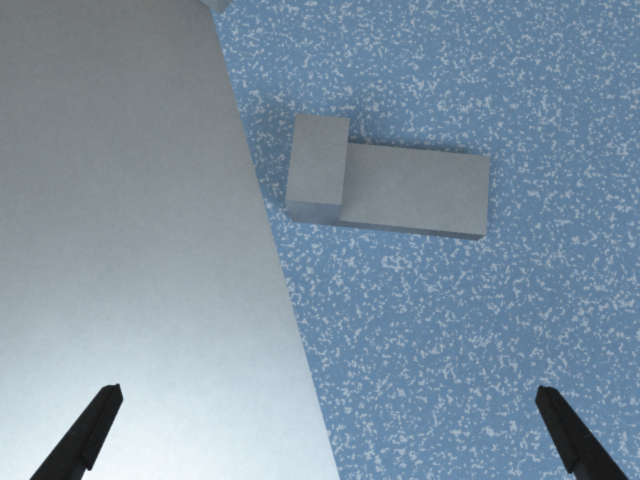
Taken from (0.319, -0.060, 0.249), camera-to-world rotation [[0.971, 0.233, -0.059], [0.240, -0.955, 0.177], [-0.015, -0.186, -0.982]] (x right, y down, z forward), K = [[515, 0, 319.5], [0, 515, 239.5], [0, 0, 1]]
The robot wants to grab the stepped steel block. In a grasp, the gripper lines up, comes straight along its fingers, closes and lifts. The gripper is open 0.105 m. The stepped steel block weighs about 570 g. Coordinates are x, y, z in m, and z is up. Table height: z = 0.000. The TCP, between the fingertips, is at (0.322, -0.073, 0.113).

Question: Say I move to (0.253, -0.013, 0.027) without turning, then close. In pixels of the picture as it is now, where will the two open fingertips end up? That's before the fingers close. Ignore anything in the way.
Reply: (92, 197) and (326, 197)

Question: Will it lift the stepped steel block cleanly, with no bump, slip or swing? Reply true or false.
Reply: false

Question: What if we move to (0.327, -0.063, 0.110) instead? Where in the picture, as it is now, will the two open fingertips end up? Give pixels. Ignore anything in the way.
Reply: (156, 357) and (558, 359)

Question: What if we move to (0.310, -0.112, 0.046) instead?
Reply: (129, 470) and (413, 472)

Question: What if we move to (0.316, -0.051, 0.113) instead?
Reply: (125, 301) and (526, 302)

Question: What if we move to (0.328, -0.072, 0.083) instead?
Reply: (179, 384) and (518, 385)
